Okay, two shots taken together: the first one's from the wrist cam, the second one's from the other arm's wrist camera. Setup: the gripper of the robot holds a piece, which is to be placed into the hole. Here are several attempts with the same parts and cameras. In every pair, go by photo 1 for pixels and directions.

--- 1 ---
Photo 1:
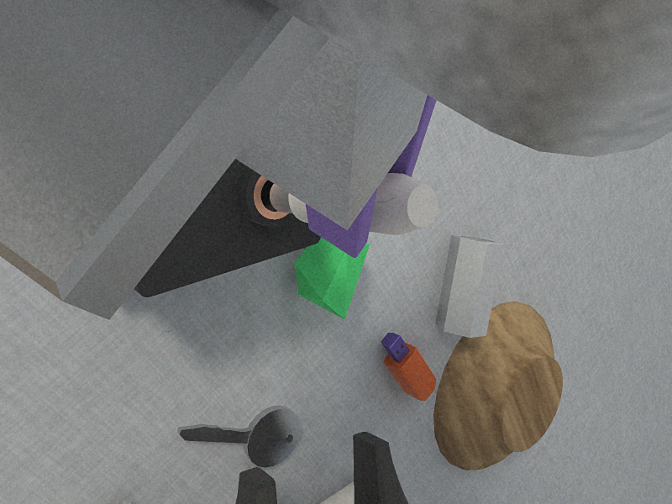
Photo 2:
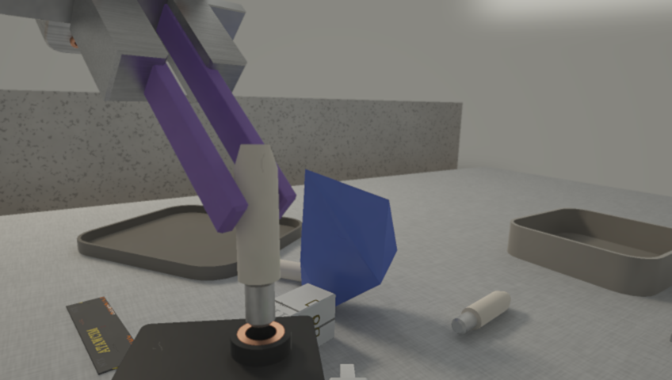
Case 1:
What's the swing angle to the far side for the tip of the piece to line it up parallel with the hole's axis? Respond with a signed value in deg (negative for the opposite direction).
-4

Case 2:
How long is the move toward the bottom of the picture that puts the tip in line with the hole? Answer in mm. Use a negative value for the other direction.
+0.1

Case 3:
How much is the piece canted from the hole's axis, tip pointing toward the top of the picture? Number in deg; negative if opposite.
-5

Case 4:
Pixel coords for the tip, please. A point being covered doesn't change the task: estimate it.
(281, 195)

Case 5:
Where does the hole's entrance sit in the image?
(276, 194)

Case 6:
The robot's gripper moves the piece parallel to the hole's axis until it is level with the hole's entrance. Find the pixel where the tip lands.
(275, 193)

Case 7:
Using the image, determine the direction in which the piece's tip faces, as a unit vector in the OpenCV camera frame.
[-0.58, -0.12, 0.81]

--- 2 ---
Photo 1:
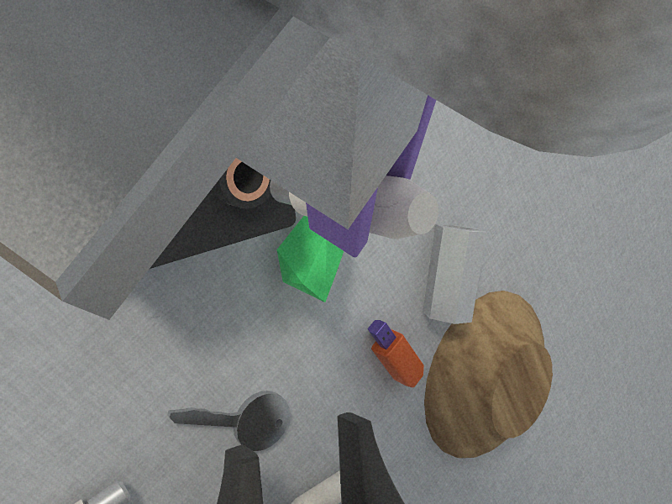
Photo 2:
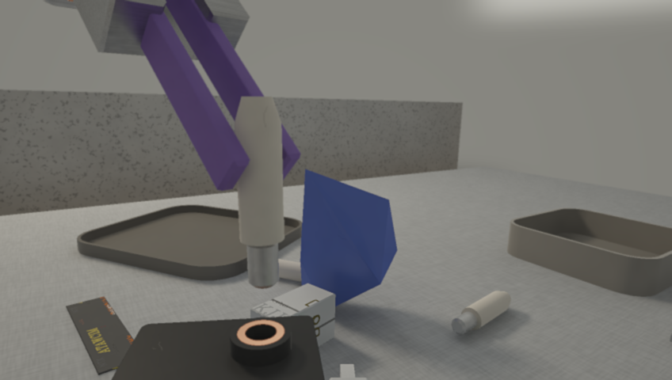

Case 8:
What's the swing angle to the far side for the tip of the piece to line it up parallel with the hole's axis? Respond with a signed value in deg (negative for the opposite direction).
-1

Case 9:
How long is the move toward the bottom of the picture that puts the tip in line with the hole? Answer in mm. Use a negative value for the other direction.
-0.7

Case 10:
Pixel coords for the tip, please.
(281, 185)

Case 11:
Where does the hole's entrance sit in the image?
(248, 176)

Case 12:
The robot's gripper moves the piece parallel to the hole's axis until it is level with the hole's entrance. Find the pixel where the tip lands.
(252, 179)

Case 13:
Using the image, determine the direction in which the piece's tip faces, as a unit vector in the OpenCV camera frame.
[-0.58, -0.19, 0.79]

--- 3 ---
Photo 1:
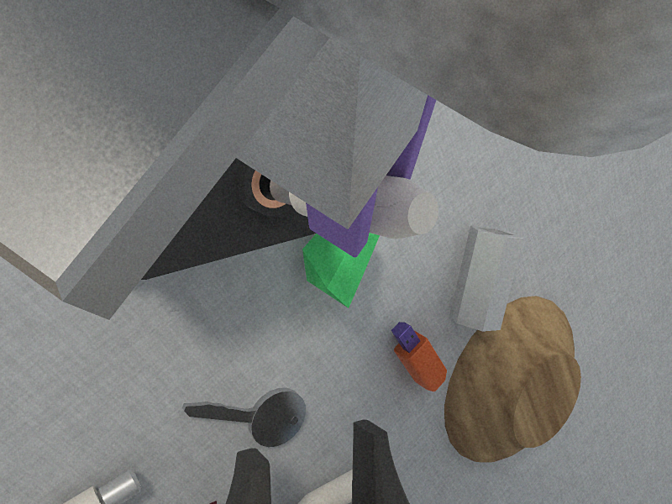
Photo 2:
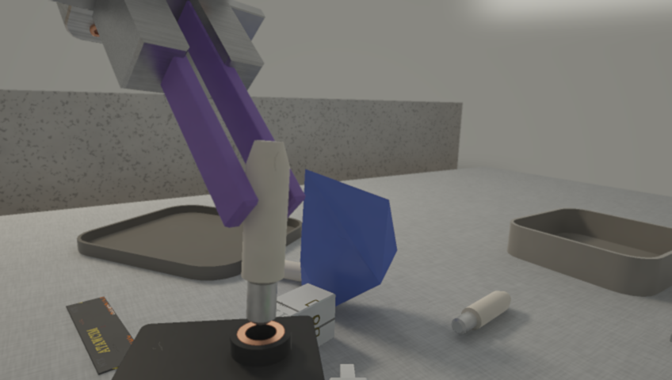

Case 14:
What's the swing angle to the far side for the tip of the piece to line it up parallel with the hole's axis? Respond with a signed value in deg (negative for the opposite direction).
+1

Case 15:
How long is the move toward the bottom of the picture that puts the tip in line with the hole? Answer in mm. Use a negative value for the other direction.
0.0

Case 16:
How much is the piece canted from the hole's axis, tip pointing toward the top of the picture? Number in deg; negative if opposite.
-5

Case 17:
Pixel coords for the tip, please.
(281, 185)

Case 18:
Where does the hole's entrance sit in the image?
(275, 182)

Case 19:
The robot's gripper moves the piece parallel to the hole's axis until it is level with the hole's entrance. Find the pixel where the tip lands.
(275, 182)

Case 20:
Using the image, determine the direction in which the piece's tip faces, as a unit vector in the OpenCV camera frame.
[-0.58, -0.19, 0.79]

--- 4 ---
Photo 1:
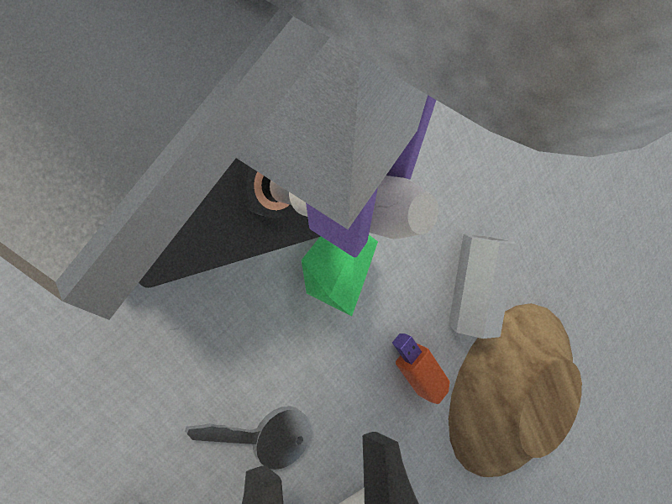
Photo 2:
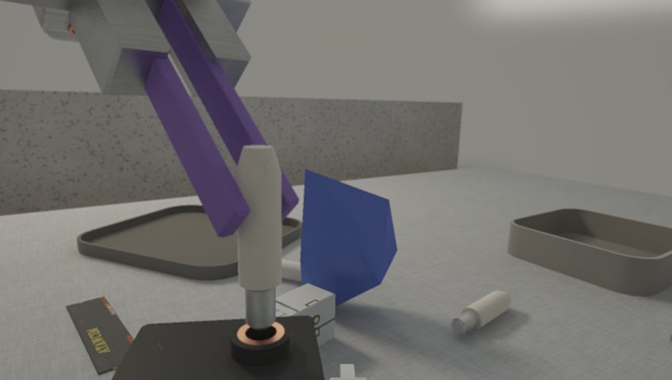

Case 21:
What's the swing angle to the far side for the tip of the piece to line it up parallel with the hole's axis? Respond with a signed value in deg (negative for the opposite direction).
0

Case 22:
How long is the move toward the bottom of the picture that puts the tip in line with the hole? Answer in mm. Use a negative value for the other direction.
0.0

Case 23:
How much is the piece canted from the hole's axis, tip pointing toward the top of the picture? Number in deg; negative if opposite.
0

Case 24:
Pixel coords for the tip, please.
(281, 185)

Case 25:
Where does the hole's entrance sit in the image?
(277, 184)

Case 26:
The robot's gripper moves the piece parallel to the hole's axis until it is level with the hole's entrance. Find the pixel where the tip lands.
(277, 184)

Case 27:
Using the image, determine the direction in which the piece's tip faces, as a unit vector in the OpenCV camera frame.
[-0.58, -0.19, 0.79]
